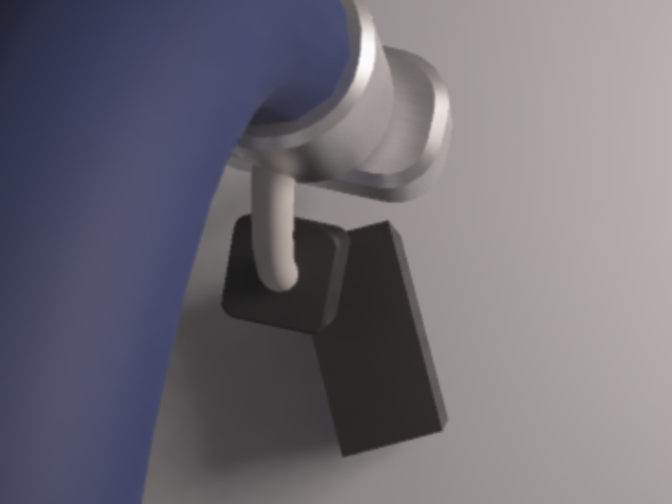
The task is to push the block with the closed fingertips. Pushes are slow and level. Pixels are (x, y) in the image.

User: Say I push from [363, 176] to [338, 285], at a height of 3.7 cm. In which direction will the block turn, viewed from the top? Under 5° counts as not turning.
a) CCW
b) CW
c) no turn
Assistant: a
